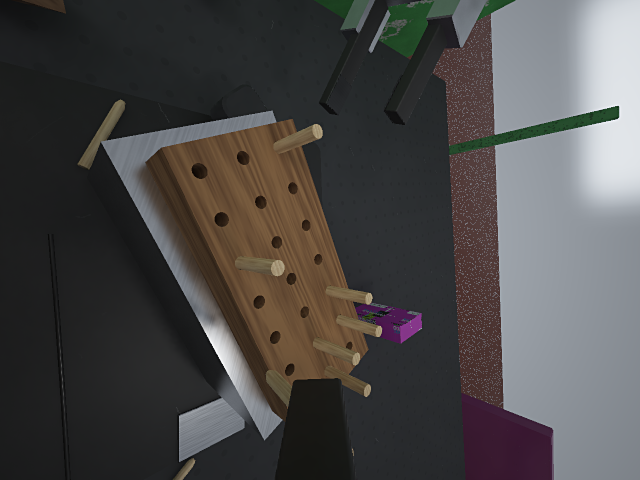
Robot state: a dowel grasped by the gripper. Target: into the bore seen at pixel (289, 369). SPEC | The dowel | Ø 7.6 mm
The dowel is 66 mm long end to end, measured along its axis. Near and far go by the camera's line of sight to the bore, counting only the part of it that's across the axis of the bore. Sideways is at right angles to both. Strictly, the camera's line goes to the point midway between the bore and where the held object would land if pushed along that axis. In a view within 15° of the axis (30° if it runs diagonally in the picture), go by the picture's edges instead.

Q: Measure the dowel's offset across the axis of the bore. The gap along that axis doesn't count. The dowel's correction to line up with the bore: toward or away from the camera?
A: Away

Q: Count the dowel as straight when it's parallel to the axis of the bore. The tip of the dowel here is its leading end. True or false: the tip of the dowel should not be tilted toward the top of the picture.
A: True

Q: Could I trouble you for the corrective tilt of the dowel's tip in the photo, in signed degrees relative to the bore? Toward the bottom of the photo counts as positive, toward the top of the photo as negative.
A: +8°
